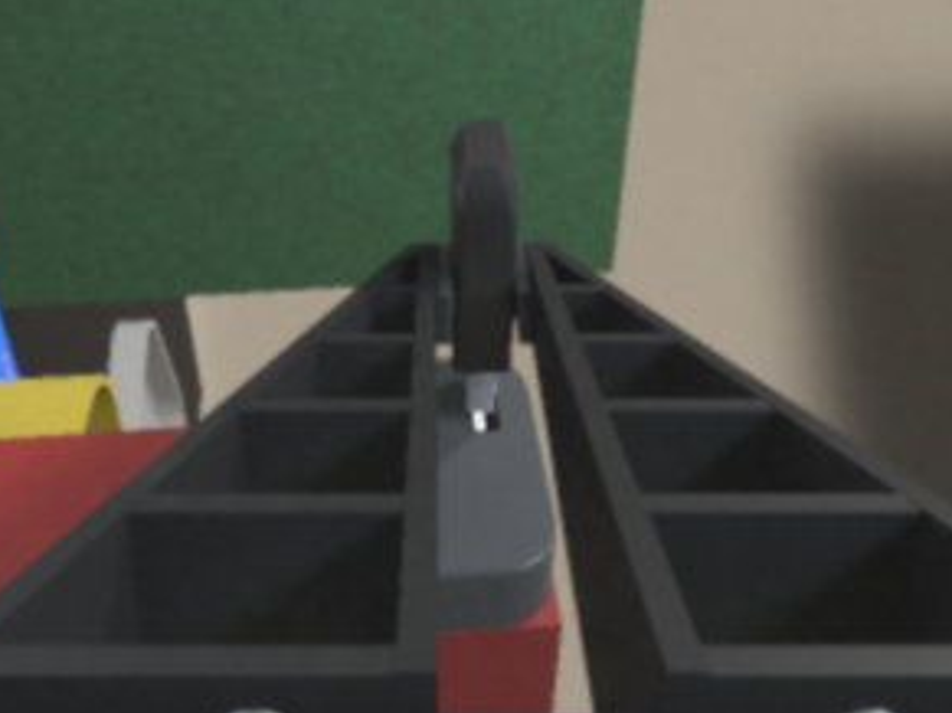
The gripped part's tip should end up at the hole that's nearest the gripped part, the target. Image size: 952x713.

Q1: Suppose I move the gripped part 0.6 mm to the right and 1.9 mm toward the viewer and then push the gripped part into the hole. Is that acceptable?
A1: No. Tilt the gripped part's rear end 3° away from the viewer, pivoting on its tip. Turn it 5° anticlockwise, as seen from its rear end. Then make that move, and slide it straight in.
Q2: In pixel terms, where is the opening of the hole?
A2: (482, 403)
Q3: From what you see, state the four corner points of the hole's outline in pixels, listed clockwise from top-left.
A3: (464, 378), (492, 376), (501, 430), (472, 432)
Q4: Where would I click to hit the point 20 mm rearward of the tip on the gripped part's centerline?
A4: (481, 298)
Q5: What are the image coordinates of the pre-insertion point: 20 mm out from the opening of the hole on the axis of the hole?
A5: (485, 313)
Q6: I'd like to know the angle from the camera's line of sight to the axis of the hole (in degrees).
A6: 44
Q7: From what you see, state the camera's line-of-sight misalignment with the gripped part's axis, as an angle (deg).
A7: 42
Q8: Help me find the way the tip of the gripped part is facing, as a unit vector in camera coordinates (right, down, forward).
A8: [0.01, 0.77, 0.64]
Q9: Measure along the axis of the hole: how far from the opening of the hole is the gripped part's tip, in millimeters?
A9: 2.2 mm
